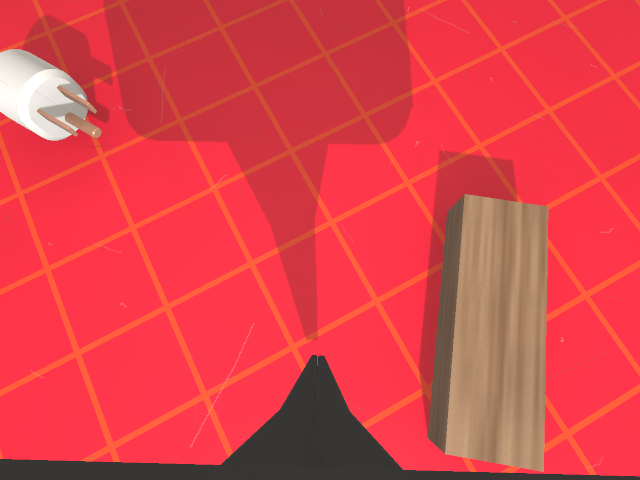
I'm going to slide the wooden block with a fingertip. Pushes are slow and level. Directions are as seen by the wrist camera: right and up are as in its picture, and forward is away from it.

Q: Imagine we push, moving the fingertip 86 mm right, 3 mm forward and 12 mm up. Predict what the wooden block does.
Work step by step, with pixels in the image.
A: The push goes from (317, 371) to (547, 336).
In the image, it goes mostly right.
The center of mass is at (488, 322). Projected to the push's height, it's at (492, 321).
The push's line passes below the center of mass.
Pushing right, below the center of mass, turns it counterclockwise.
Answer: It slides, and turns counterclockwise by about 40° (seen from above).

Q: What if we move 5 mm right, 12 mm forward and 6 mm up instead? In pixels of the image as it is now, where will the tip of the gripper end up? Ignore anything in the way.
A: (329, 345)

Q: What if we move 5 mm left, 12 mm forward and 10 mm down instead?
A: (306, 387)
